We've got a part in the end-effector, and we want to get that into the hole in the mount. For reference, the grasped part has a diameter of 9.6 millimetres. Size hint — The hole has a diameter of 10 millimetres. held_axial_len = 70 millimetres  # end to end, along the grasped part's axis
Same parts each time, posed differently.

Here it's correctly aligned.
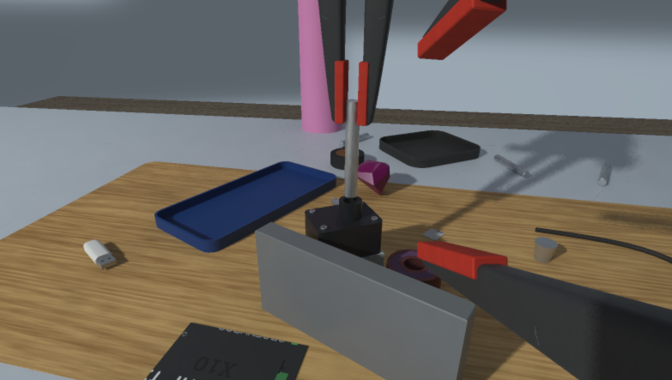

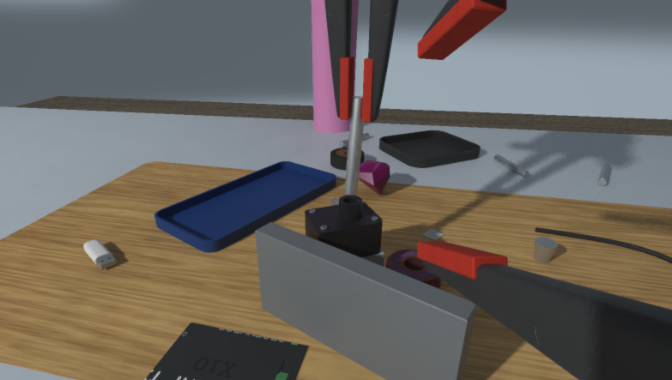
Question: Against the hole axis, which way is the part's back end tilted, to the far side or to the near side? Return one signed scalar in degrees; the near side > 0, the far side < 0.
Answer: -4.8

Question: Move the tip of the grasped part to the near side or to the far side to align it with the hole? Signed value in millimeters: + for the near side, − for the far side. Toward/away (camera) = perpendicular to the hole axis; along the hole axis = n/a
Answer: -0.1

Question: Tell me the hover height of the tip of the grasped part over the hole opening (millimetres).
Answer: 5.3 mm

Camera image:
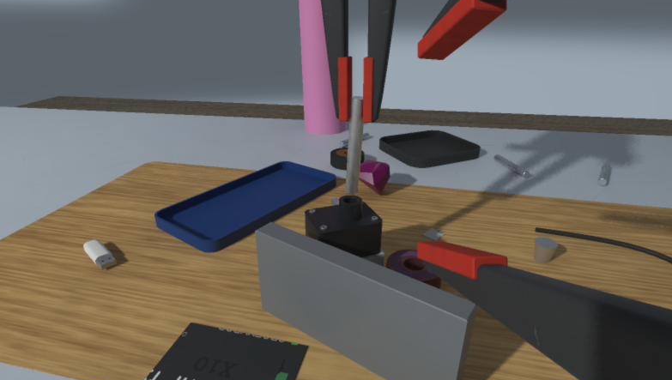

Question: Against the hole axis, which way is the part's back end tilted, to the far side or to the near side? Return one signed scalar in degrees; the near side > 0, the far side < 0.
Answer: 3.8

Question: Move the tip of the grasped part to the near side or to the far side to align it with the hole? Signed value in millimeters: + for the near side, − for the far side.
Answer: 1.9

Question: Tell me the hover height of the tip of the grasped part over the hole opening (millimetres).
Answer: 6.2 mm

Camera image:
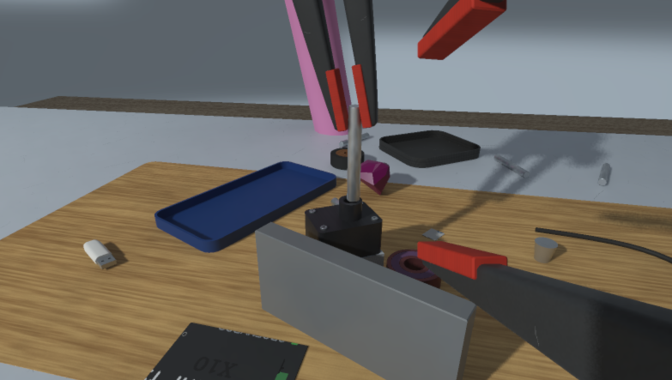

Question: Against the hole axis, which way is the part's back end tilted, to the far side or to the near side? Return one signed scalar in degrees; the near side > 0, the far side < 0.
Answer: 1.4

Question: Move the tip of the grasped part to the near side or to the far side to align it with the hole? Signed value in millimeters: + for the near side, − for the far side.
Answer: 0.5

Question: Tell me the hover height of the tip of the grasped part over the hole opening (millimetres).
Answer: 0.3 mm

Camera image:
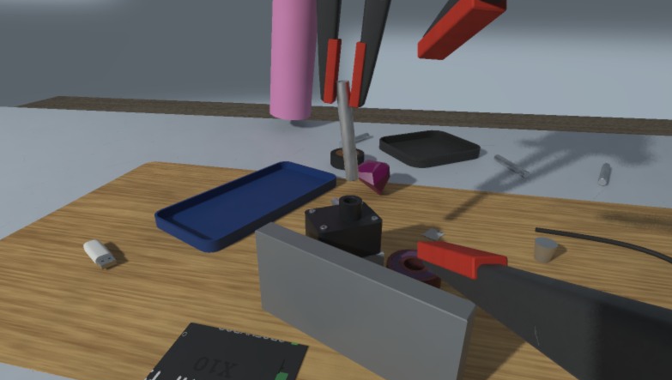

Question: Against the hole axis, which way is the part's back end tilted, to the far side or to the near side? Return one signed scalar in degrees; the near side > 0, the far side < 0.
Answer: -1.7

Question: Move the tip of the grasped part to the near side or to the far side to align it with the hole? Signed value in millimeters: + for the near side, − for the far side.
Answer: 2.5

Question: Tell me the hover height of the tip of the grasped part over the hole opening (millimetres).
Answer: 15.8 mm

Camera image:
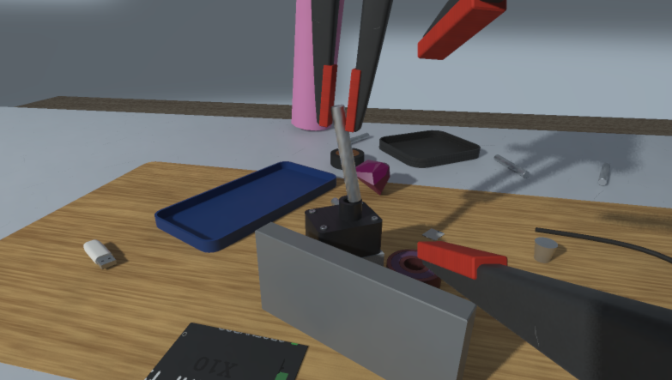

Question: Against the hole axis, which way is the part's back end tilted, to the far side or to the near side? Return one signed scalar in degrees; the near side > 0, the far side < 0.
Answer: -2.8

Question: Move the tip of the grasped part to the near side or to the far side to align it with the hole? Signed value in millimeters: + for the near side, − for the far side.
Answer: -2.4

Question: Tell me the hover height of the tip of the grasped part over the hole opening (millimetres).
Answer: 1.0 mm

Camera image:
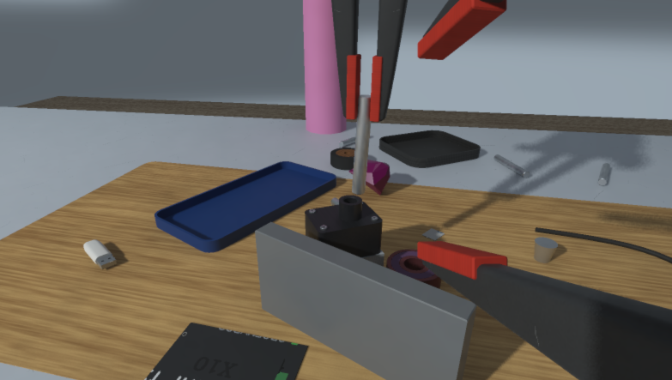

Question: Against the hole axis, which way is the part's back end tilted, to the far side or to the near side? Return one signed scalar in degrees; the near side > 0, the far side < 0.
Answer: 1.7

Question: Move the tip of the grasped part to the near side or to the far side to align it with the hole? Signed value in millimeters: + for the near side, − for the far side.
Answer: -1.6

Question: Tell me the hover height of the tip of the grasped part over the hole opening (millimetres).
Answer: 7.4 mm

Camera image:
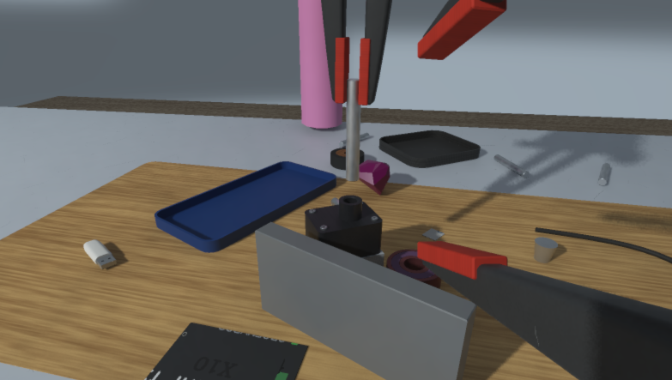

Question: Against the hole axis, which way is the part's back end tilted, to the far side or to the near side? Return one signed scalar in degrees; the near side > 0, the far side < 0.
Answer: -0.9

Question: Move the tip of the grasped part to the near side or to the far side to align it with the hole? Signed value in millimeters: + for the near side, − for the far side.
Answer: -1.4

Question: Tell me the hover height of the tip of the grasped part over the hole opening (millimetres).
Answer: 17.2 mm
